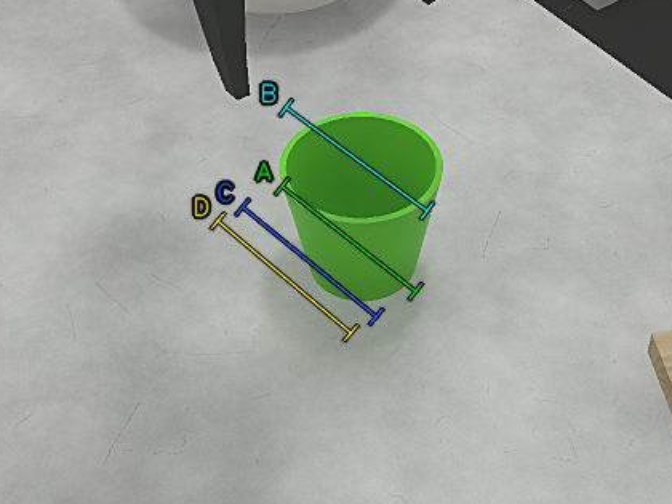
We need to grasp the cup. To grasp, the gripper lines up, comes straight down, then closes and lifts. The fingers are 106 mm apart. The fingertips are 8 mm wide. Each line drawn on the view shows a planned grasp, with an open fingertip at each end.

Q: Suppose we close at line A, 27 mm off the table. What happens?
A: It's held firmly, and lifts cleanly.
